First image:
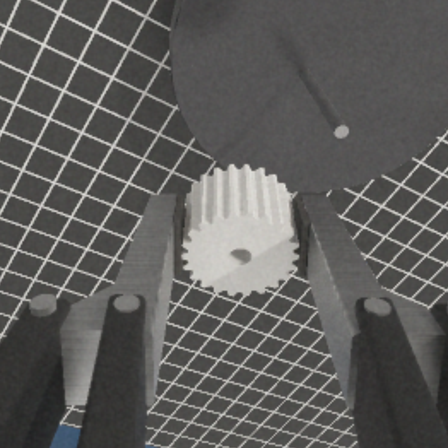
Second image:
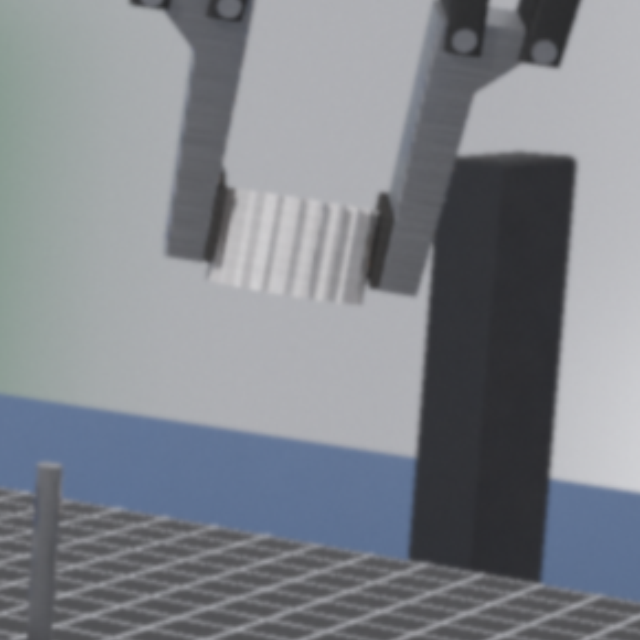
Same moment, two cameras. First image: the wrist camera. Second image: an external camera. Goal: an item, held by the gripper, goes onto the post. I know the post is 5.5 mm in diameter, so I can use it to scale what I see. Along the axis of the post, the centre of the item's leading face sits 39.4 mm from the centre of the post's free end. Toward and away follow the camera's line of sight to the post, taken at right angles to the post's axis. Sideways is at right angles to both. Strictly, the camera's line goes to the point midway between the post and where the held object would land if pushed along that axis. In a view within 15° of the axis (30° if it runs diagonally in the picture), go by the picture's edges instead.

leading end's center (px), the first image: (237, 206)
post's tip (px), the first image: (341, 131)
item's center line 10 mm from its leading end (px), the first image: (239, 230)
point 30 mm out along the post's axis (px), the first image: (371, 179)
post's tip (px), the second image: (50, 465)
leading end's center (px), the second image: (283, 291)
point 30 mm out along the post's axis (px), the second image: (58, 323)
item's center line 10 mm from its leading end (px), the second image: (291, 243)
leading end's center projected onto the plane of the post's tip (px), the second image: (269, 479)
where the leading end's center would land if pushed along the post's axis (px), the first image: (222, 138)

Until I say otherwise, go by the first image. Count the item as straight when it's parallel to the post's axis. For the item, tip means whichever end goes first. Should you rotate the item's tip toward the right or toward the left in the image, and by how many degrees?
Toward the left, 7°

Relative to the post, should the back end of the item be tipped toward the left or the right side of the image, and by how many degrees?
Toward the right side, 7 degrees

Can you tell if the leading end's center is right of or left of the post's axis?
left

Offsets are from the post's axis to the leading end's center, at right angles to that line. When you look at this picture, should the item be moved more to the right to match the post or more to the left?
right
